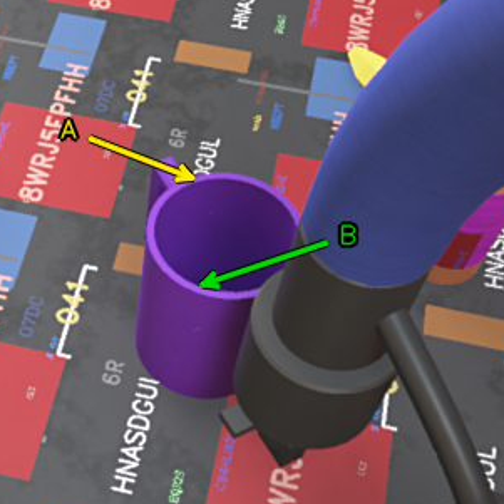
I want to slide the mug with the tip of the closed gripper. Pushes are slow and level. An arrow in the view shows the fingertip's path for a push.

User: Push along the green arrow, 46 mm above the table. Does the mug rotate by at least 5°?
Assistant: No
